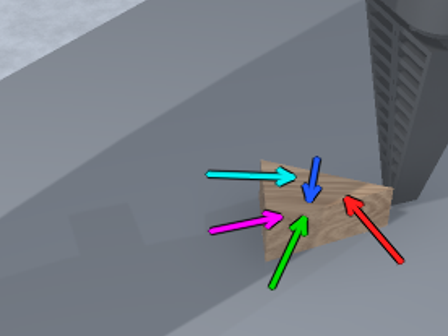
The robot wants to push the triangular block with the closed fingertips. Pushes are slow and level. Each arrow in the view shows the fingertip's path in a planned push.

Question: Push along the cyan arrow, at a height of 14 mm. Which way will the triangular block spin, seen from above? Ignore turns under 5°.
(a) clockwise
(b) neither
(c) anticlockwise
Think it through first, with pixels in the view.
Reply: The push goes from (208, 174) to (292, 177).
In the view, it goes mostly right.
The center of mass is at (306, 208).
The push's line passes above the center of mass.
Pushing right, above the center of mass, turns it clockwise.
Answer: a
